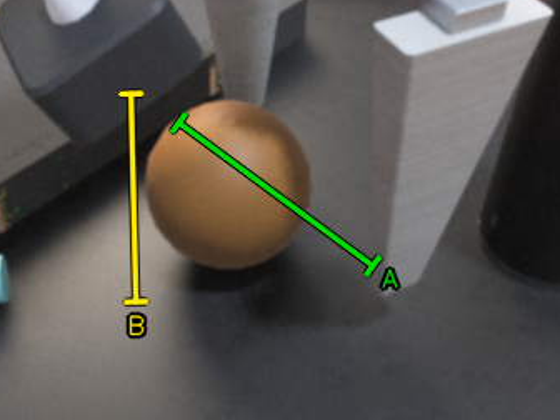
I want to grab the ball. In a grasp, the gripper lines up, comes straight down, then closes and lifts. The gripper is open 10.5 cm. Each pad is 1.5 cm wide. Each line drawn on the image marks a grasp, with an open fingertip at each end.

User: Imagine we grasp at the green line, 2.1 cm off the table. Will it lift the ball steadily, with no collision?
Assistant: Yes
